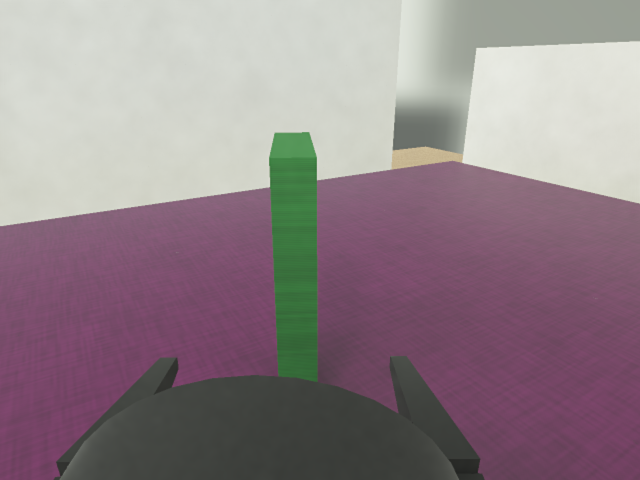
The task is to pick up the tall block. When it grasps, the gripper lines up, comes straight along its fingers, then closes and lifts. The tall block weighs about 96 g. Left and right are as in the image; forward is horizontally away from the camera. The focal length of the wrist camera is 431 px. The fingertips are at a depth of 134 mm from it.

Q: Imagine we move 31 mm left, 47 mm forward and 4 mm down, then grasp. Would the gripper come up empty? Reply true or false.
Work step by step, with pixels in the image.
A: Open fingertips: [138, 298] and [297, 298]
Their height above the table: 54 mm
Way in: a finger hits the tall block at [295, 315].
Answer: true

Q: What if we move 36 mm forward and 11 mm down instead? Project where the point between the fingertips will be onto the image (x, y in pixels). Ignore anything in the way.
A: [292, 327]

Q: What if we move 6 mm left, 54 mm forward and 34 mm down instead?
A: [281, 348]

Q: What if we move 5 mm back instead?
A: [283, 372]

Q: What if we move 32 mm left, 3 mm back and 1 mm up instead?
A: [176, 365]

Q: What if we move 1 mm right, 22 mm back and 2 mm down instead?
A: [282, 420]

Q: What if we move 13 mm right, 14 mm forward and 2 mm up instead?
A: [326, 330]
